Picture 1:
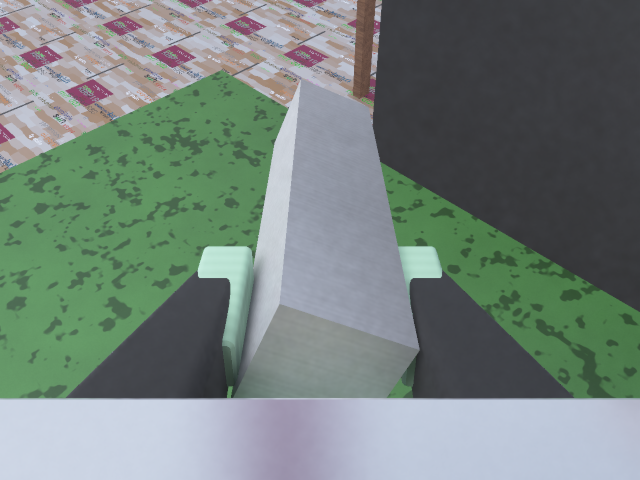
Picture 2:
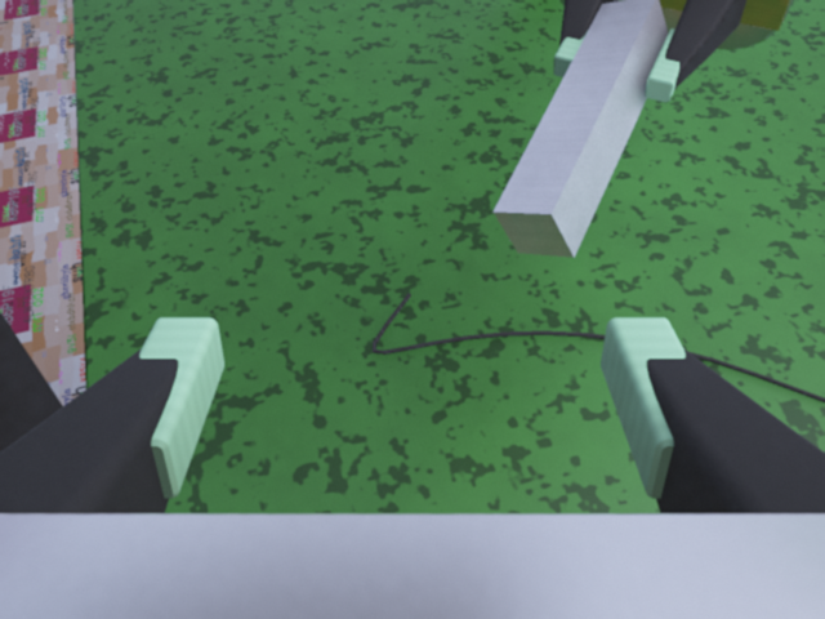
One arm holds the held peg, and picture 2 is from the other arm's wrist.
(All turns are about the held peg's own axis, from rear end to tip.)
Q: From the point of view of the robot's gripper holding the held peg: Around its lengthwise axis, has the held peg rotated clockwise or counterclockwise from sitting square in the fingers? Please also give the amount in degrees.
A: clockwise, 23.1 degrees
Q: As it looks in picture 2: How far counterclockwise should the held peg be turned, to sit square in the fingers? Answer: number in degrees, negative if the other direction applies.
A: -23.1
